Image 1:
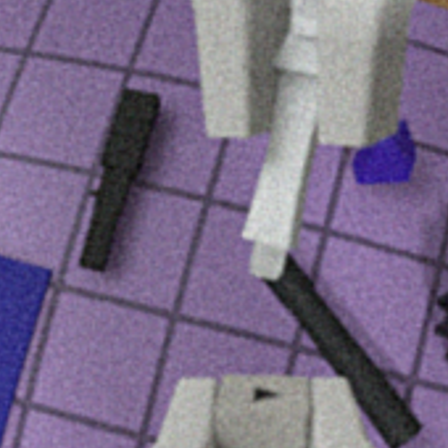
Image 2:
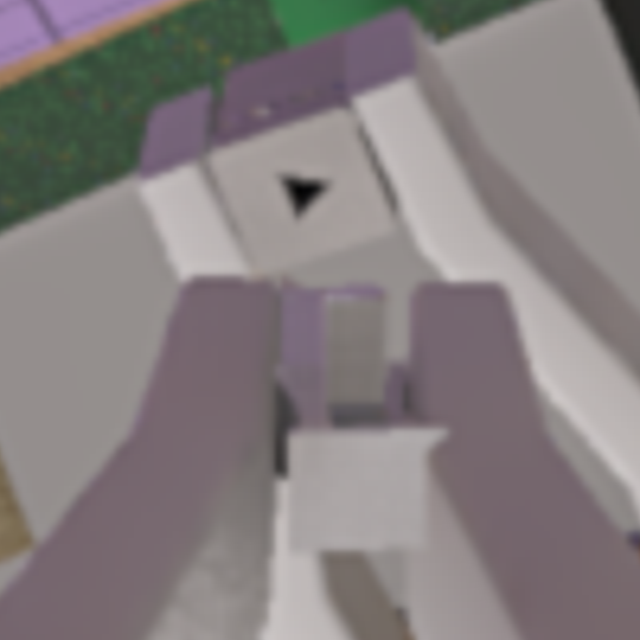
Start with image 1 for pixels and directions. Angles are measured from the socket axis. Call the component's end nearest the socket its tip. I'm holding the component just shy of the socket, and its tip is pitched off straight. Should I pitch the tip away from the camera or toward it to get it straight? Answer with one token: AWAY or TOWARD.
AWAY
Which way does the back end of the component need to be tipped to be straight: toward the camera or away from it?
The back end needs to be tipped toward the camera.
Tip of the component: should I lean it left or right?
Right.
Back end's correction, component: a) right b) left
b
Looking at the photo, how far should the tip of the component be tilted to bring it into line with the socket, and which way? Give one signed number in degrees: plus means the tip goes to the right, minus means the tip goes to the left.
12.5°
